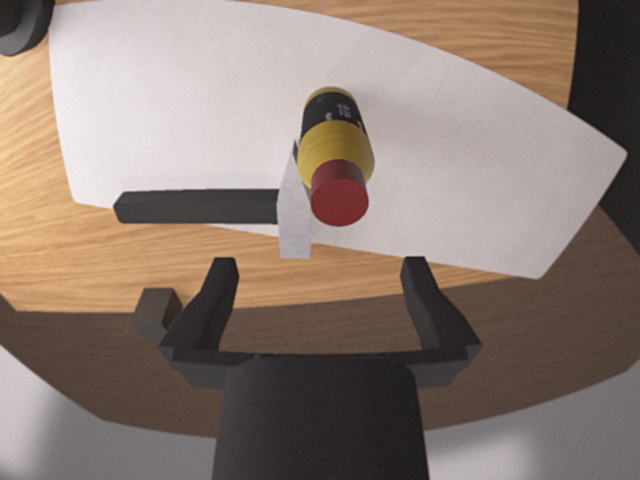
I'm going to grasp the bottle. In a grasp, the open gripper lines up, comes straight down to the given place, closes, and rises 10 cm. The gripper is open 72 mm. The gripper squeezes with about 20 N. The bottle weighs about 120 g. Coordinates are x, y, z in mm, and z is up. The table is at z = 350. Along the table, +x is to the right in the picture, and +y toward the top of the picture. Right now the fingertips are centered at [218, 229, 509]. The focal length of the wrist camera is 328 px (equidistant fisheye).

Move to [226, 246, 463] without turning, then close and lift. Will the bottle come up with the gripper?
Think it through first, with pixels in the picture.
Open fingertips: [263, 179] and [403, 179]
Their height above the table: 113 mm
Way in: clear.
The fingers overlap it by 16 mm from their tips.
Width at the pads: 27 mm
Once gripped, the pads press on it head-on.
Weight: about 120 g
Center of mass: [333, 140], 5 mm horizontally from the middle of where it's gripped
The pads can hold that.
Answer: Yes
